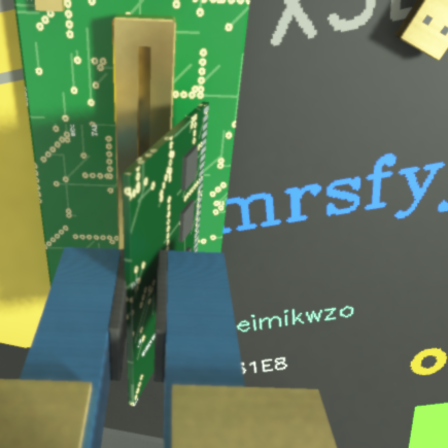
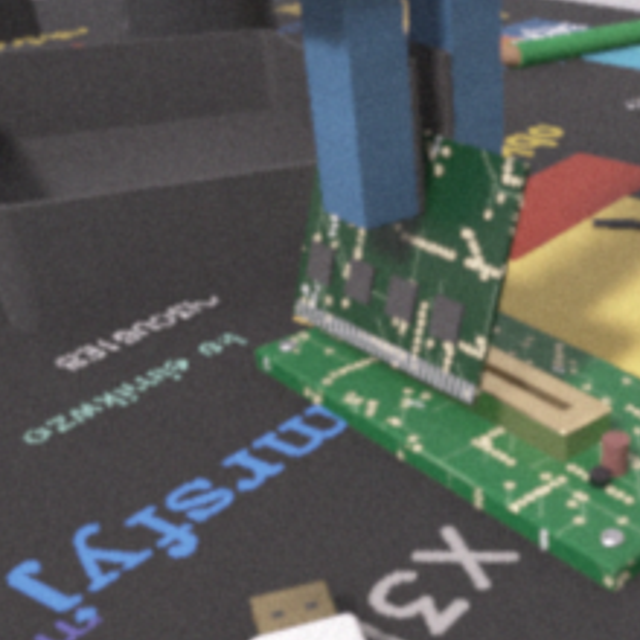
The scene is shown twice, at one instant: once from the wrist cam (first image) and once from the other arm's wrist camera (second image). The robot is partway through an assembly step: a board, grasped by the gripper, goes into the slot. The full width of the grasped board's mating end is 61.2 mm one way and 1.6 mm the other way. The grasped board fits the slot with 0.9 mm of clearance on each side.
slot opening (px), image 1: [143, 176]
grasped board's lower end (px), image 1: [197, 214]
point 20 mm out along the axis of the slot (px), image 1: [139, 208]
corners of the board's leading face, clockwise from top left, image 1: [202, 105], [209, 106], [193, 298], [189, 297]
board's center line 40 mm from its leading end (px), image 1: [141, 292]
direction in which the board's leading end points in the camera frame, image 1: [0.36, -0.58, 0.73]
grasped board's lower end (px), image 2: [378, 356]
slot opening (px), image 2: [465, 355]
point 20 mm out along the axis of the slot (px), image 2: [461, 269]
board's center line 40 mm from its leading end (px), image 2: [414, 166]
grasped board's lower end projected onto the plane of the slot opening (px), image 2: [378, 362]
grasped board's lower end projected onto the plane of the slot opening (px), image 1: [197, 212]
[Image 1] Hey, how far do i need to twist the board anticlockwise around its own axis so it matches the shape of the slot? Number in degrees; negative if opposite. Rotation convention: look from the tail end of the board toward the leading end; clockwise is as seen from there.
0
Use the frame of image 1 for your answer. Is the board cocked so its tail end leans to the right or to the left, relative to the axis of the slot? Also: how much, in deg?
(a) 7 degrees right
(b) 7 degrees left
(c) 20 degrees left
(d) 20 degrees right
c
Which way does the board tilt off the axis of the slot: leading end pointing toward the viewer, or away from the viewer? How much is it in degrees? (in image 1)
toward, 1 degree
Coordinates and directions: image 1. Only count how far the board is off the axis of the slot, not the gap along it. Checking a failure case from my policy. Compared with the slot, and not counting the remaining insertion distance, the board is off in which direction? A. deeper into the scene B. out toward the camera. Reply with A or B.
A
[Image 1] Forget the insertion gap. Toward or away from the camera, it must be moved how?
Toward the camera
